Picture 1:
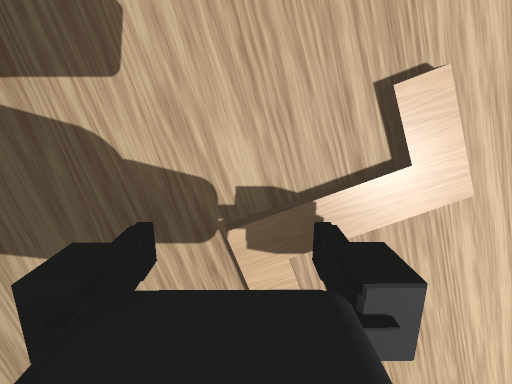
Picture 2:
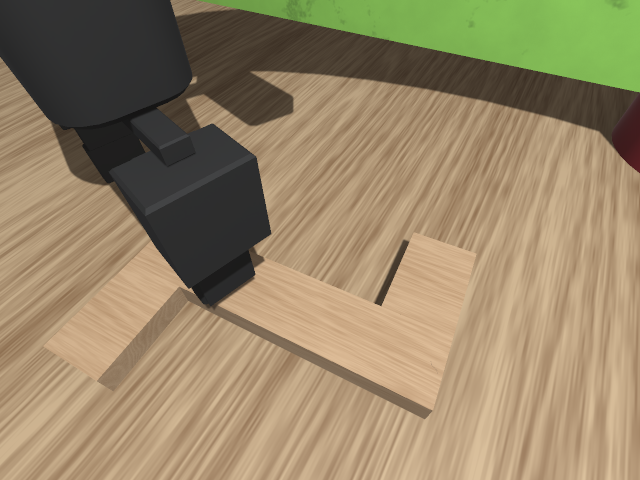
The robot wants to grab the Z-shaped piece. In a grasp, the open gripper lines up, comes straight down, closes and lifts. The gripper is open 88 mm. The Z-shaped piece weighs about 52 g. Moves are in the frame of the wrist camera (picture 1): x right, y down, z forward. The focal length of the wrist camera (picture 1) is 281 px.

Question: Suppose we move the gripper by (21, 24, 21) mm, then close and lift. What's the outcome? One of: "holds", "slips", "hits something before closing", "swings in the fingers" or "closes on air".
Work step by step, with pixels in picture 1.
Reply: Open fingertips: (199, 275) and (338, 274)
Their height above the table: 7 mm
Way in: clear.
The fingers overlap it by 6 mm from their tips.
Width at the pads: 39 mm
Once gripped, the pads press on it head-on.
Weight: about 52 g
Center of mass: (344, 210), 61 mm horizontally from the middle of where it's gripped
The pads can hold that.
Answer: holds
